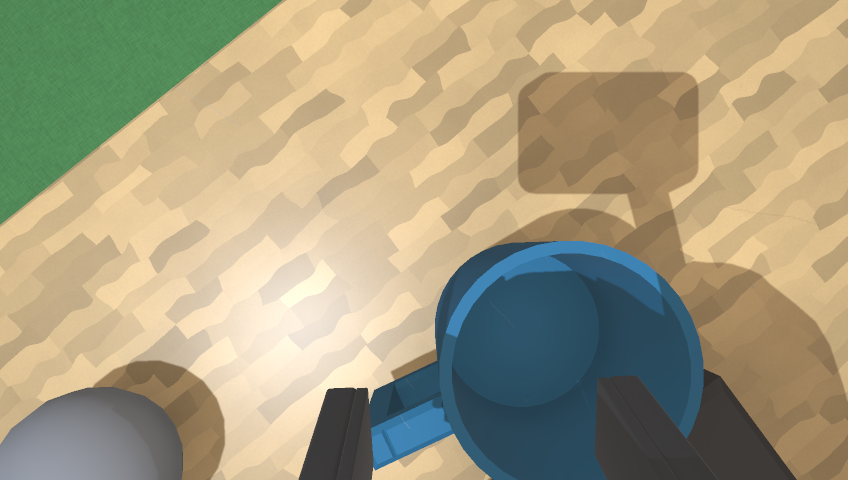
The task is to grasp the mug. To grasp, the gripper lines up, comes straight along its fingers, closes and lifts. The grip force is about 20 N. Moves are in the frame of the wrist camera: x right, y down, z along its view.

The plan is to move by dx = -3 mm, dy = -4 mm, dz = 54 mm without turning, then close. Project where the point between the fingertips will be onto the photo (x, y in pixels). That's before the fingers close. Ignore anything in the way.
(453, 349)

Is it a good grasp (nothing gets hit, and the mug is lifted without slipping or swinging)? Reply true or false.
true

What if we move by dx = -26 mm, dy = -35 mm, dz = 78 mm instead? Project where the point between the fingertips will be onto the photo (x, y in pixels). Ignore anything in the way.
(384, 246)

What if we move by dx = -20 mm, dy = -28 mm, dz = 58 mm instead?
(400, 269)
